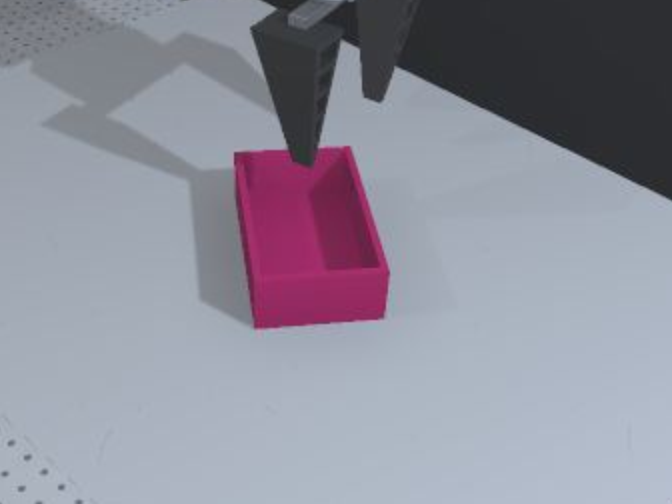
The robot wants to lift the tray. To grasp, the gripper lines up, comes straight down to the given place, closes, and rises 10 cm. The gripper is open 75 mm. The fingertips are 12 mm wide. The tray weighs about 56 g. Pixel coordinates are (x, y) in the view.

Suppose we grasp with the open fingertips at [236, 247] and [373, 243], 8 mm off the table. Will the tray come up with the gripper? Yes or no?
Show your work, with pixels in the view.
Way in: clear.
The fingers overlap it by 24 mm from their tips.
Width at the pads: 67 mm
Once gripped, the pads press on it head-on.
Weight: about 56 g
Center of mass: [305, 237], 2 mm horizontally from the middle of where it's gripped
The pads can hold that.
Answer: Yes
